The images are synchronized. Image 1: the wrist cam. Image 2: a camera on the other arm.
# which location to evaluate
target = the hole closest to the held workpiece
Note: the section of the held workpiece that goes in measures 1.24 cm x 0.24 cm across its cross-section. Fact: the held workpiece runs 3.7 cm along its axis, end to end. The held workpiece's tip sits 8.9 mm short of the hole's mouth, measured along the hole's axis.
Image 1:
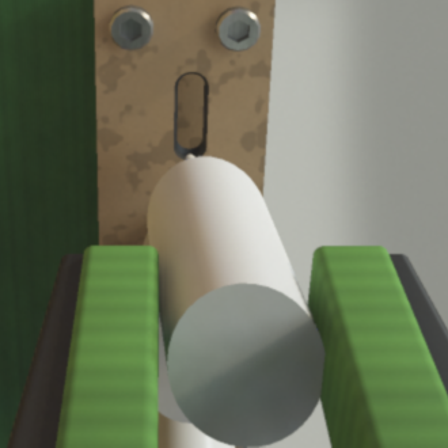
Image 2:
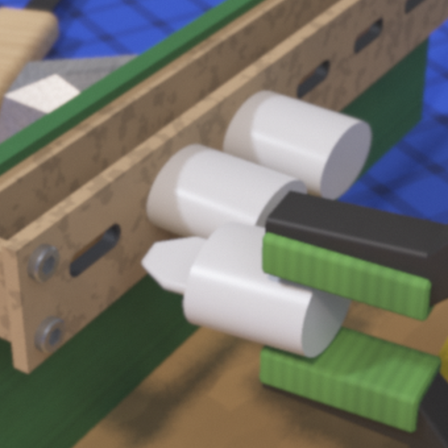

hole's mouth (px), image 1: (190, 117)
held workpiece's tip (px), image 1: (193, 169)
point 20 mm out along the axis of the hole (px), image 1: (196, 182)
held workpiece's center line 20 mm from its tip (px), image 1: (216, 256)
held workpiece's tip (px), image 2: (149, 254)
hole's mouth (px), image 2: (95, 250)
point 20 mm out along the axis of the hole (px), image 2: (185, 286)
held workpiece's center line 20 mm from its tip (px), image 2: (242, 279)
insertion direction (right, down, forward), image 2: [-0.87, -0.30, 0.40]
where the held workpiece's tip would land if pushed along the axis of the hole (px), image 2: (110, 238)
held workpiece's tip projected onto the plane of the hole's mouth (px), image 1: (190, 142)
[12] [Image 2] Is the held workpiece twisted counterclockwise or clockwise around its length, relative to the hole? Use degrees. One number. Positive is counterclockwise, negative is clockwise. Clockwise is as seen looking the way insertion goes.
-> 15
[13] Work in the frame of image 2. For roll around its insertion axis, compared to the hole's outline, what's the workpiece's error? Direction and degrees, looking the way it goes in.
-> Counterclockwise 15°
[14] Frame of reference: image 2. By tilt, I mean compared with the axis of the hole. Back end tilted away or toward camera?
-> toward
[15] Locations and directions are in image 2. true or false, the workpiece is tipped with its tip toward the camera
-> false
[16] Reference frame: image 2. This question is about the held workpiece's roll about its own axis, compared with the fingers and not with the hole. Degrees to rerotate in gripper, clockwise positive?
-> +14°
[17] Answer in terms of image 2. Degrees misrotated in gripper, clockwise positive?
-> -14°
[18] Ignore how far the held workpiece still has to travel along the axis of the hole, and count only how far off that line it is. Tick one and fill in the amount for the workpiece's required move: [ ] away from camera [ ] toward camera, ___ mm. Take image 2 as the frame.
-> Toward camera, 3.1 mm
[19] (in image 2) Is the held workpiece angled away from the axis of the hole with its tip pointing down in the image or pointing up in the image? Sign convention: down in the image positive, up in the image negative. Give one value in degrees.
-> 6
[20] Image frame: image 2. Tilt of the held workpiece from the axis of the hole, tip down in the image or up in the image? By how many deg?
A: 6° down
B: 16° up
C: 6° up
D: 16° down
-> A
